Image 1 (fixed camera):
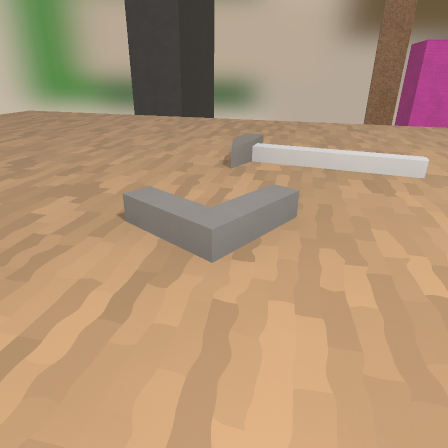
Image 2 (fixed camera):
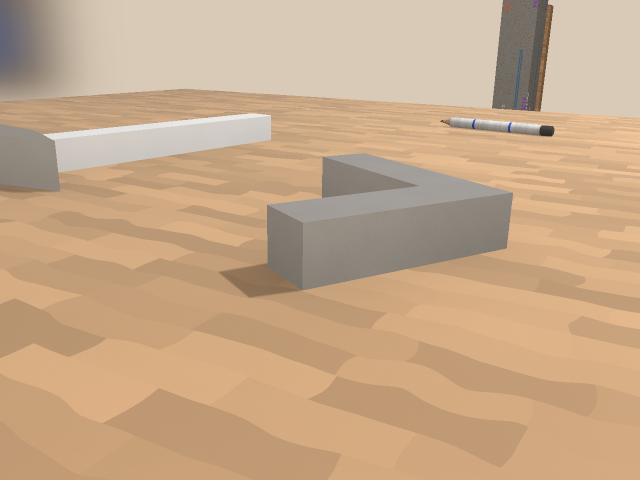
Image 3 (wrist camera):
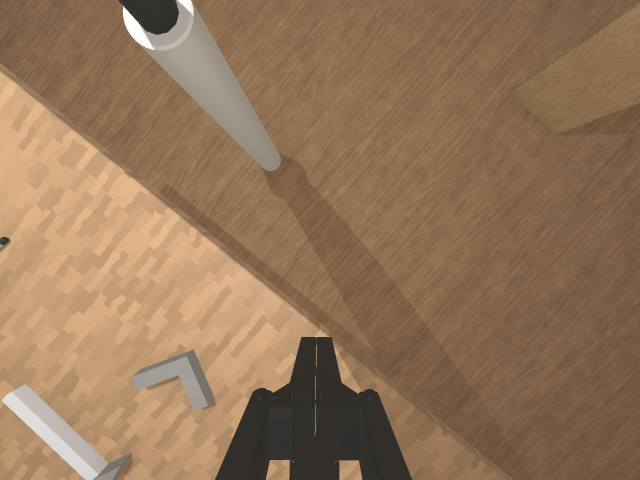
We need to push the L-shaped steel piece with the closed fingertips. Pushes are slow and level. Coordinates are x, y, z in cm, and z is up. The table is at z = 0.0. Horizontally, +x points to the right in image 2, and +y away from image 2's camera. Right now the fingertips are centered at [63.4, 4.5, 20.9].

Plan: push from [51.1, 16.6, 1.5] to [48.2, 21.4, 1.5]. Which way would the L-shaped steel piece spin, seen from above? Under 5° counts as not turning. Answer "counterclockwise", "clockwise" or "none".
counterclockwise
